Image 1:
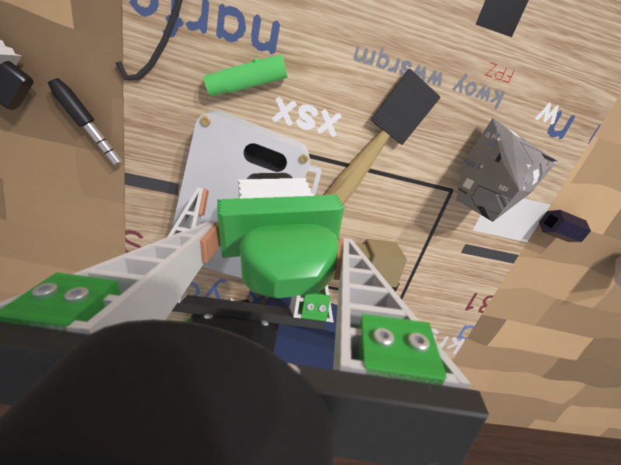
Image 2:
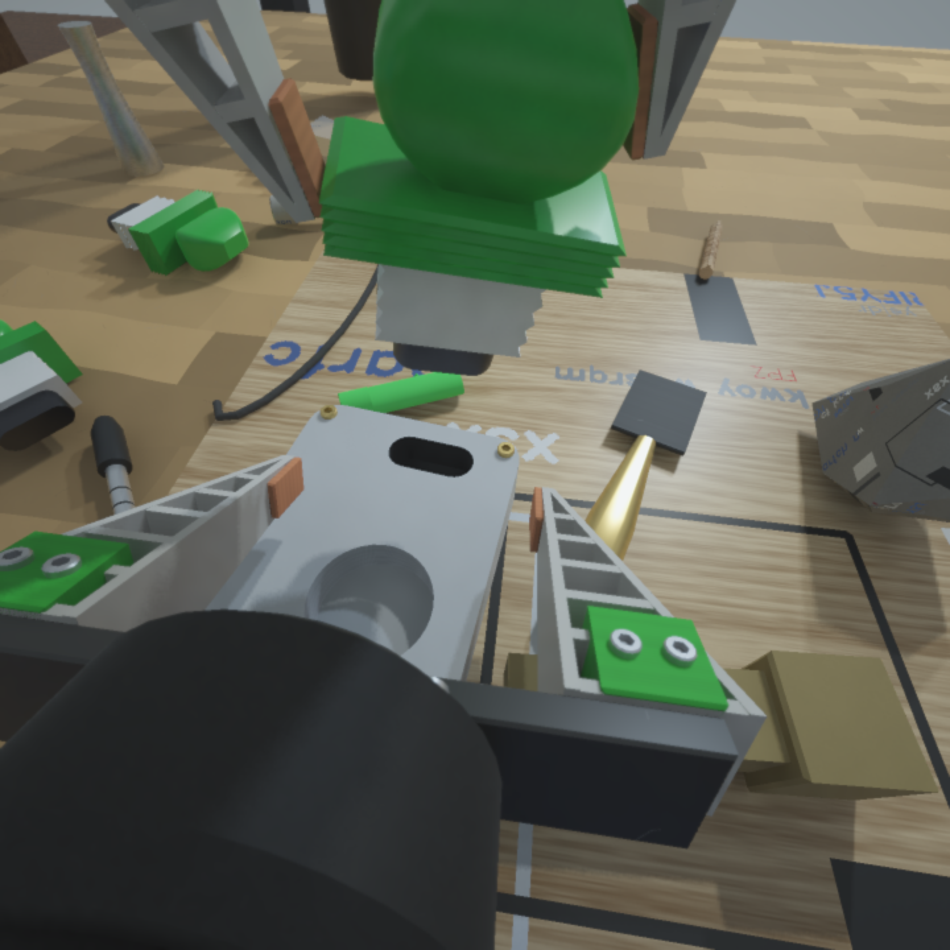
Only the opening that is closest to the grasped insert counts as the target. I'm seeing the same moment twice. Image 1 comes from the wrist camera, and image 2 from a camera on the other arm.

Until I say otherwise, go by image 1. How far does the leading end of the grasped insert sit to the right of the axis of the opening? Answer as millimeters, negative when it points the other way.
5.3
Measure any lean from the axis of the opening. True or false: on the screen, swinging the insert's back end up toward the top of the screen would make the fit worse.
False
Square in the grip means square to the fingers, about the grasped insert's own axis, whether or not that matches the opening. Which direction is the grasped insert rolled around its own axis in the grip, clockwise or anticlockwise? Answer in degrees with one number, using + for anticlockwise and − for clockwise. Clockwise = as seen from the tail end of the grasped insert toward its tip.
-2
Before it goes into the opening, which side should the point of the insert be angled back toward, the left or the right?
It should be angled back toward the right.
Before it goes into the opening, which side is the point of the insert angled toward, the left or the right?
It's angled toward the left.
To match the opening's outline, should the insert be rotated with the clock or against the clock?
with
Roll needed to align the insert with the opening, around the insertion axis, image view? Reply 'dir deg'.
cw 18
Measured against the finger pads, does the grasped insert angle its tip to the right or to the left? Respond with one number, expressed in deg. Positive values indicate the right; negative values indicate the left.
-20
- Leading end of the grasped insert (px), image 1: (269, 180)
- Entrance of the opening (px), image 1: (265, 157)
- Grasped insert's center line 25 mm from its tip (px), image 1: (276, 205)
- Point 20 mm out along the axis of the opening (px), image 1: (263, 165)
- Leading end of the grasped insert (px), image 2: (442, 358)
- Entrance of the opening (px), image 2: (430, 456)
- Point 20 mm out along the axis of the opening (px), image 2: (427, 414)
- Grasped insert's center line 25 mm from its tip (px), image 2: (458, 284)
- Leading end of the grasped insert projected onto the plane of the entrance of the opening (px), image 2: (447, 460)
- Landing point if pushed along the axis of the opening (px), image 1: (273, 161)
